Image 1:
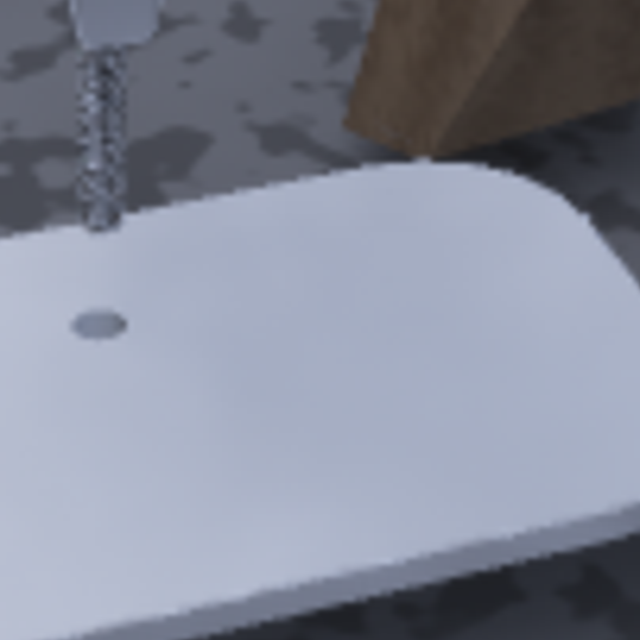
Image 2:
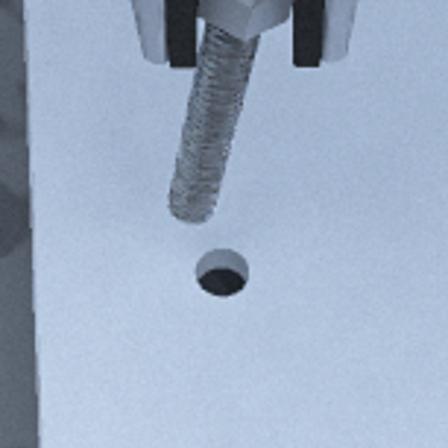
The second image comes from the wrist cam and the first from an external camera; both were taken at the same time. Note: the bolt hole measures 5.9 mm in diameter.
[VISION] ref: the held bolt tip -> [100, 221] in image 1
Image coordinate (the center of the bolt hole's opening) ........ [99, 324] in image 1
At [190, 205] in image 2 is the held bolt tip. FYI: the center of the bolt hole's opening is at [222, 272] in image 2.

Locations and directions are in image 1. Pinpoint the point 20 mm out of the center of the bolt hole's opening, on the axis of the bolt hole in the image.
[96, 170]
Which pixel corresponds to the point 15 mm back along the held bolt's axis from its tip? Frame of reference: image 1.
[101, 113]
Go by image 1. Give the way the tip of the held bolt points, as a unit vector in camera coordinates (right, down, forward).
[-0.07, 0.78, 0.62]
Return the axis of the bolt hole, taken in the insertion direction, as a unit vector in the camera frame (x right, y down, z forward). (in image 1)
[-0.03, 0.85, 0.52]
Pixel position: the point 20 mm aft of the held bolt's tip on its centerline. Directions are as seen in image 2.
[218, 88]
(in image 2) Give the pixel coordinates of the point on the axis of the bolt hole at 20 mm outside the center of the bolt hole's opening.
[226, 167]
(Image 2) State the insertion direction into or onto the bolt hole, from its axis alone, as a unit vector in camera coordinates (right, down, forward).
[-0.03, 0.28, 0.96]
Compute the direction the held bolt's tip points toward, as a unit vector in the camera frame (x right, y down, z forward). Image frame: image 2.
[-0.15, 0.27, 0.95]
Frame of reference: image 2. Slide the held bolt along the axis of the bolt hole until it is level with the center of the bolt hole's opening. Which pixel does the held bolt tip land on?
[190, 261]
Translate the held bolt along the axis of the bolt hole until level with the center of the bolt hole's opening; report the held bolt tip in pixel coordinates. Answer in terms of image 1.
[102, 306]
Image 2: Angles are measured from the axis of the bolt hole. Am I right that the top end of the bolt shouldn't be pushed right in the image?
Yes
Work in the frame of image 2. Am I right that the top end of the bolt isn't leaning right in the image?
No
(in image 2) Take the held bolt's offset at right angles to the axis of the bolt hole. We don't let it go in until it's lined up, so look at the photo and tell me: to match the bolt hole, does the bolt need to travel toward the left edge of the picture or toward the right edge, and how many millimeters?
Toward the right edge, 3 mm
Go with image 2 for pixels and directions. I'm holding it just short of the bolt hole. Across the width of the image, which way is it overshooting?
To the left.
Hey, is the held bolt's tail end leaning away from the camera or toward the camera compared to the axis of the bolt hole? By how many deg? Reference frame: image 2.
toward, 0.5 degrees
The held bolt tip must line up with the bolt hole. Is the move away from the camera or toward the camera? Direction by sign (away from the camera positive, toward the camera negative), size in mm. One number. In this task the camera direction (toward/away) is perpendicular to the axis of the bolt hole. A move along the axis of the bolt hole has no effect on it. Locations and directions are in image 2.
-1
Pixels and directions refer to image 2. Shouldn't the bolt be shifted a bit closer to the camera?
Yes
